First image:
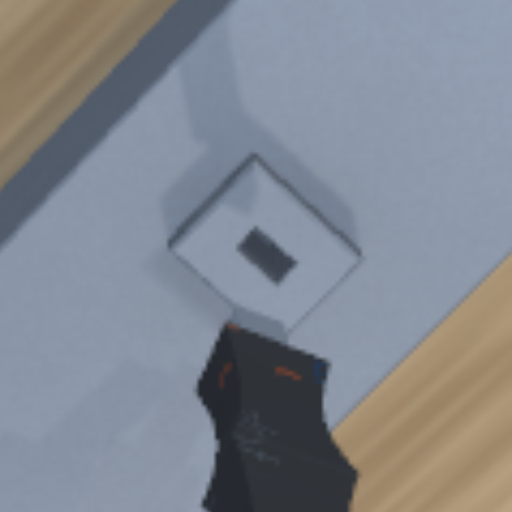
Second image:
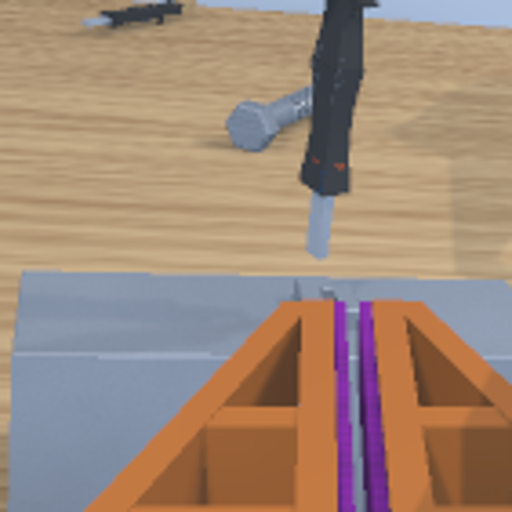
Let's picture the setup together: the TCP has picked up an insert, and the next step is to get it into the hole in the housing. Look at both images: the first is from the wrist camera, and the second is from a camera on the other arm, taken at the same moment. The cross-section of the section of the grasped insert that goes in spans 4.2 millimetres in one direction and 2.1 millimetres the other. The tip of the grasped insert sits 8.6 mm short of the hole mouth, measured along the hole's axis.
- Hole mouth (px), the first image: (266, 256)
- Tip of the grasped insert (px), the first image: (255, 324)
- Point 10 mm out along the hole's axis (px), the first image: (271, 288)
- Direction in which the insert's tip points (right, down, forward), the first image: [-0.04, -0.31, 0.95]
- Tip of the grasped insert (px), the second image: (316, 254)
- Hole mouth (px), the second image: (328, 294)
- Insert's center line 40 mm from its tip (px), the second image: (340, 40)
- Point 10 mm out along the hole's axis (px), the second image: (334, 244)
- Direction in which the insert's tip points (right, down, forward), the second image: [-0.10, 0.93, 0.34]
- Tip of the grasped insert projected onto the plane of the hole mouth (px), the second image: (311, 297)
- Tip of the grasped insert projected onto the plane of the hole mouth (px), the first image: (251, 295)
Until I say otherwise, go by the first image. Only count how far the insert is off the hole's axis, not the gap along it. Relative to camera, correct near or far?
Near
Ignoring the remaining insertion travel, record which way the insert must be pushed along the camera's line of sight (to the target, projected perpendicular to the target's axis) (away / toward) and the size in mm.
Toward, 3.2 mm
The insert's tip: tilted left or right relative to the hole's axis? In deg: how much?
0°
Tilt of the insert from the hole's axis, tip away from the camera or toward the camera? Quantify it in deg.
Toward, 1°
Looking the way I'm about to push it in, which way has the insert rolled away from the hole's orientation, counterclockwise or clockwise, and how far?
Counterclockwise, 21°.
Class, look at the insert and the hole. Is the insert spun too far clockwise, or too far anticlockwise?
anticlockwise
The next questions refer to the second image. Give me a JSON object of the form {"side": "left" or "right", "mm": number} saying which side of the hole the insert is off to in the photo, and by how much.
{"side": "left", "mm": 3.0}
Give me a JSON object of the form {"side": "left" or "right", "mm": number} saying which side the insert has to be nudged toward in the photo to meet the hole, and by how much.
{"side": "right", "mm": 3.0}
